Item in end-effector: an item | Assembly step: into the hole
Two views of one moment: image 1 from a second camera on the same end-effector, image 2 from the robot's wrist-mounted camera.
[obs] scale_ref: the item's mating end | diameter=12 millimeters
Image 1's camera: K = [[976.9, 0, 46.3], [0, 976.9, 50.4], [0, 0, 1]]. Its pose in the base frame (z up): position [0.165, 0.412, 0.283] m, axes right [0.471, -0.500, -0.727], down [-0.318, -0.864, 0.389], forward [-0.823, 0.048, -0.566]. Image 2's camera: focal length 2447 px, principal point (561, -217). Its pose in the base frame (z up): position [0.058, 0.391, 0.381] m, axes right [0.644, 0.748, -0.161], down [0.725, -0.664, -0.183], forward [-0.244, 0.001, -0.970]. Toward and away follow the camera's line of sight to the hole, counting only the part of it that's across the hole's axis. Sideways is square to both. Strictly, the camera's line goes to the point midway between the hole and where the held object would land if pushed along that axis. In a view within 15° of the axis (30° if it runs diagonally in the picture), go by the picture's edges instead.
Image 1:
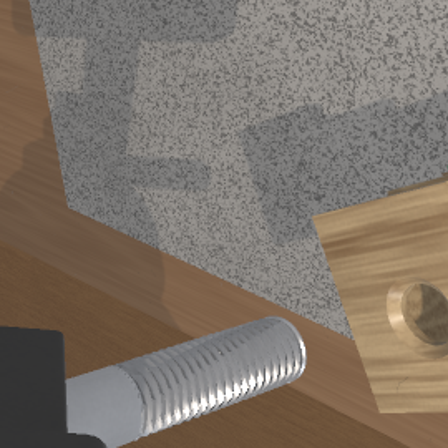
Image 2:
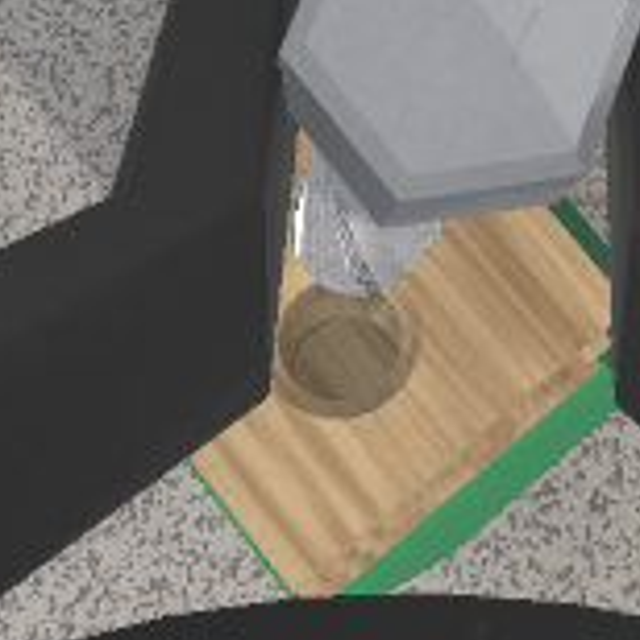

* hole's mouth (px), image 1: (420, 317)
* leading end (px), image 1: (282, 348)
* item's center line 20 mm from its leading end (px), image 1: (203, 374)
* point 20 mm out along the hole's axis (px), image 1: (353, 347)
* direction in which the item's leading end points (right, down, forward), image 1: [0.80, -0.05, 0.59]
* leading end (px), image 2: (357, 228)
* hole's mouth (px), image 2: (338, 334)
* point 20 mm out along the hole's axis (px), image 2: (331, 303)
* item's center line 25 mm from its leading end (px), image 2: (384, 178)
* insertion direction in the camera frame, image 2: [-0.05, 0.36, 0.93]
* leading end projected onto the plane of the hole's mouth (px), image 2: (367, 294)
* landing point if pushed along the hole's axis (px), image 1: (407, 295)

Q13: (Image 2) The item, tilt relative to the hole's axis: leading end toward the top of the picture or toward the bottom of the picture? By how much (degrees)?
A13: up, 2°

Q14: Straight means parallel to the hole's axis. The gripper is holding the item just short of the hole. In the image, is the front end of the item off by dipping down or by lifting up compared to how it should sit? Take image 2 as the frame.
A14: up

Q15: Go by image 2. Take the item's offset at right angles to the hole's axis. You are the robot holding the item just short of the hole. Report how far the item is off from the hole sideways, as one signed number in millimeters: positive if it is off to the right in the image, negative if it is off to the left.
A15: +2.7 mm

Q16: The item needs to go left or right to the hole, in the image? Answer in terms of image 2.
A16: Left

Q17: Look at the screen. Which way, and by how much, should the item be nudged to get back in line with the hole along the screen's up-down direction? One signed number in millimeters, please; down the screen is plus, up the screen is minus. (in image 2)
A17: +4.0 mm

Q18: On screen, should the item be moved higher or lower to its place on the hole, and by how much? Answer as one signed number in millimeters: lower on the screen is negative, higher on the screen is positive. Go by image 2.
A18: -4.0 mm

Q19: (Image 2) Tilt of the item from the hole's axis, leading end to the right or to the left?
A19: left

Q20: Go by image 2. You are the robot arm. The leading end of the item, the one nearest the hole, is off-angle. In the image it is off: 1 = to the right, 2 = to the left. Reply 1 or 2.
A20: 2

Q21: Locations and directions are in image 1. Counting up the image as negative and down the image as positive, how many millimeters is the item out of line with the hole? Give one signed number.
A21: -4.8 mm

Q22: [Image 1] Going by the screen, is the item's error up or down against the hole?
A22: The error is up on the screen.

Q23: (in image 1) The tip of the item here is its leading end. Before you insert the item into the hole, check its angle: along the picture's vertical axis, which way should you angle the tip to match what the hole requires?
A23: Up

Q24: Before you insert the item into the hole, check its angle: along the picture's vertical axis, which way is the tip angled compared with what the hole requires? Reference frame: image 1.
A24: Down

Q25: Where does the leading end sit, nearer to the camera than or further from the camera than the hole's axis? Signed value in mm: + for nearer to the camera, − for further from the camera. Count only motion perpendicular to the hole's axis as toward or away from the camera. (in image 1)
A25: -0.4

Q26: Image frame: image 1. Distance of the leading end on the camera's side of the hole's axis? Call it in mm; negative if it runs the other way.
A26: -0.4
